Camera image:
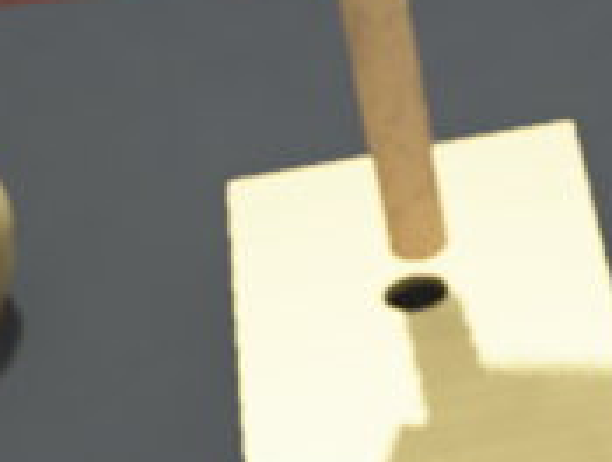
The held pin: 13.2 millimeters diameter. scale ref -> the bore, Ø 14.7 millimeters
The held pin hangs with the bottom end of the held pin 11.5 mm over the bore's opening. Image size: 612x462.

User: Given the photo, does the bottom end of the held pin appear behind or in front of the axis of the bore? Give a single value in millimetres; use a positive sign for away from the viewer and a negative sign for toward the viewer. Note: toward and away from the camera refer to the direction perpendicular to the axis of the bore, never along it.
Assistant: -0.7
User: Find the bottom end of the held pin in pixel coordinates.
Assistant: (419, 247)
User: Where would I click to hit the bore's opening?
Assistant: (415, 291)
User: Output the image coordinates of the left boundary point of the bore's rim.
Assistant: (381, 298)
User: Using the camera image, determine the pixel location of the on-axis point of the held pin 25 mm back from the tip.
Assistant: (401, 149)
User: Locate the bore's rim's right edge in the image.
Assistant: (448, 285)
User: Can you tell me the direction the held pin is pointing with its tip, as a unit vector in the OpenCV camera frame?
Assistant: [0.11, 0.80, 0.59]
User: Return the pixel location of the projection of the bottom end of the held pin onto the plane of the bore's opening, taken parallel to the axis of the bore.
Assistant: (428, 291)
